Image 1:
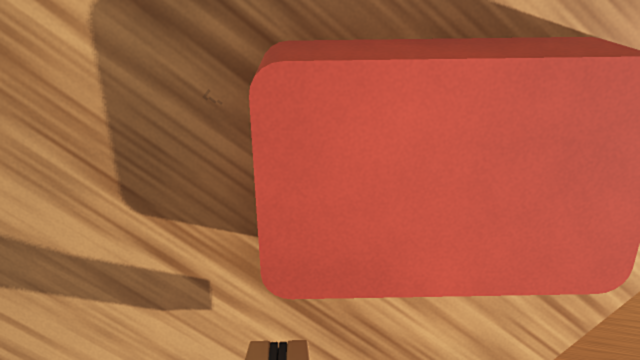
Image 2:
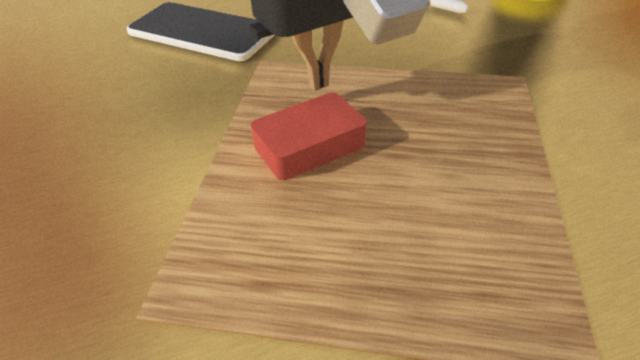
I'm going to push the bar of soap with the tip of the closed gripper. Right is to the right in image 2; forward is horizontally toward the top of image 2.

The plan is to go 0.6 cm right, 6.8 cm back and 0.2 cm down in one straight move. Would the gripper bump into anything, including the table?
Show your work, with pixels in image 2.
Path of the gripper's tip: (319, 85) to (326, 137)
Height above the table: 1.7 cm to 1.5 cm
After 1.9 cm, a finger hits the bar of soap at (320, 102).
Answer: Yes.
